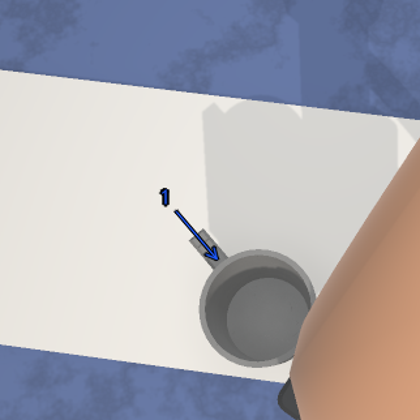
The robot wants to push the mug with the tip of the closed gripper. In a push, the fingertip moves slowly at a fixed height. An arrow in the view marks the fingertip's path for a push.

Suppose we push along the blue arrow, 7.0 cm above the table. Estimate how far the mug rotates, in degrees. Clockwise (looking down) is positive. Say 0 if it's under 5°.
0
